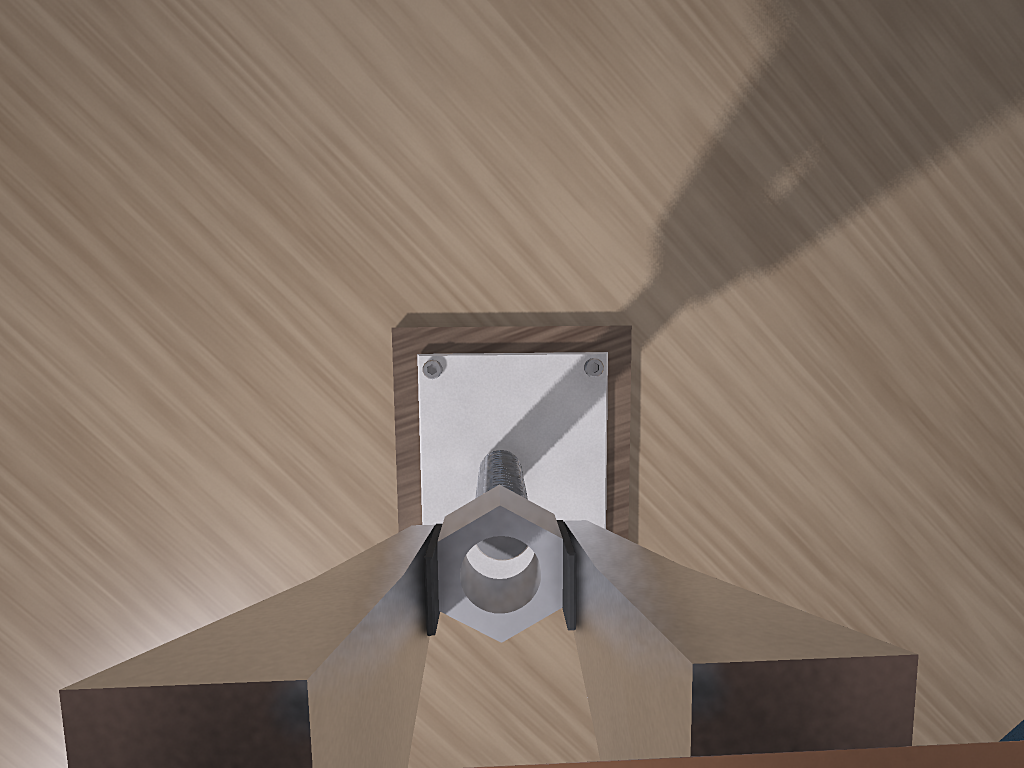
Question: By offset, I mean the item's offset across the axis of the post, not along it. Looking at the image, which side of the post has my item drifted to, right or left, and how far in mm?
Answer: Left, 1 mm

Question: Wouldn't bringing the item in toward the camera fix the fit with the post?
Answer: Yes

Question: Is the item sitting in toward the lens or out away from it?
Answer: out

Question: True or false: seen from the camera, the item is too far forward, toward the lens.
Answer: False
